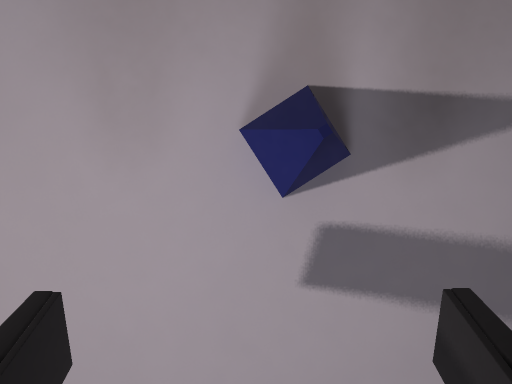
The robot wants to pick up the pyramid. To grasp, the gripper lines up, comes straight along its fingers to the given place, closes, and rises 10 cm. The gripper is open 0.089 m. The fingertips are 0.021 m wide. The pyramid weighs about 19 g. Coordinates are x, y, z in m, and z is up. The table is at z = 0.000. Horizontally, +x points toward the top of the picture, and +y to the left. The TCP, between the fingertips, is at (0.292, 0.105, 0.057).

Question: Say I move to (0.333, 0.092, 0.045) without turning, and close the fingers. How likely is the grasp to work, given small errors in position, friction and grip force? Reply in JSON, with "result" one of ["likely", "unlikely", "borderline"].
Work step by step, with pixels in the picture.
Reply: Open fingertips: (131, 156) and (471, 155)
Their height above the table: 0.045 m
Way in: clear.
The fingers overlap it by 0.023 m from their tips.
Width at the pads: 0.015 m
Once gripped, the pads press on it about 15° from head-on.
Weight: about 19 g
Center of mass: (300, 140)
The pads can hold that.
Answer: {"result": "likely"}
